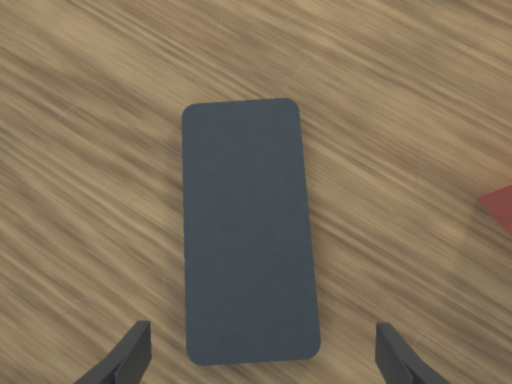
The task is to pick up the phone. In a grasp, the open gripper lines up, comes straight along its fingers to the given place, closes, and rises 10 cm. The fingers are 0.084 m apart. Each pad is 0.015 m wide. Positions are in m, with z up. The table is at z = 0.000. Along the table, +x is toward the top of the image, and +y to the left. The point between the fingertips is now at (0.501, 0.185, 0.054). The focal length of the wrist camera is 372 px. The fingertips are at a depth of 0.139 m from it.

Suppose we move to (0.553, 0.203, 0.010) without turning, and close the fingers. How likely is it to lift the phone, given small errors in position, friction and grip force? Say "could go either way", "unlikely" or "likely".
unlikely

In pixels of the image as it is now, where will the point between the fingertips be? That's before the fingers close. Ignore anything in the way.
(227, 220)

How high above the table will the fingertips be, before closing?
0.010 m

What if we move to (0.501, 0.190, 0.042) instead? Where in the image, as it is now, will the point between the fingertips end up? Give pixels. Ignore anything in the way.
(250, 335)

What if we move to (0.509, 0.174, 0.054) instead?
(290, 319)

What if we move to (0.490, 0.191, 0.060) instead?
(245, 376)

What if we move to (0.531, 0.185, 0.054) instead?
(262, 258)

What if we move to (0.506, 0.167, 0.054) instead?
(310, 326)

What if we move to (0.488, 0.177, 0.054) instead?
(284, 377)
